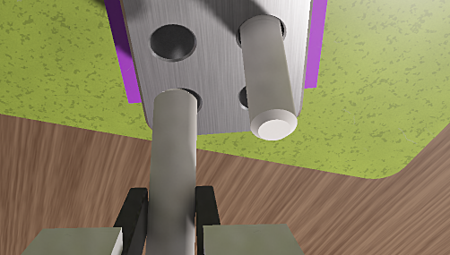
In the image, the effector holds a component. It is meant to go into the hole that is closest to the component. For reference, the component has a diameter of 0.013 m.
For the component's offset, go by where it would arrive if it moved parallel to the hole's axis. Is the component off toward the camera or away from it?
toward

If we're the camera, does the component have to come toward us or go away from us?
away from us

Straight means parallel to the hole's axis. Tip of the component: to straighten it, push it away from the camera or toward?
Away

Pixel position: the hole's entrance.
[172, 43]

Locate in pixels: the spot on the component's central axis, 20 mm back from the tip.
[173, 155]

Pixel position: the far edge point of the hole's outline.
[172, 60]

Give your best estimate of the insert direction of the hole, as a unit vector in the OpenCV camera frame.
[0.03, -0.81, 0.59]

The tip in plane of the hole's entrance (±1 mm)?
no

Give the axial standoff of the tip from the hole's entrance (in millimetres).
25

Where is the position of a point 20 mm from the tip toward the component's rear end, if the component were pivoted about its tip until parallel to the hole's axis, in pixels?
[176, 148]

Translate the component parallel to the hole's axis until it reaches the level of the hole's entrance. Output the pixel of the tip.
[175, 41]
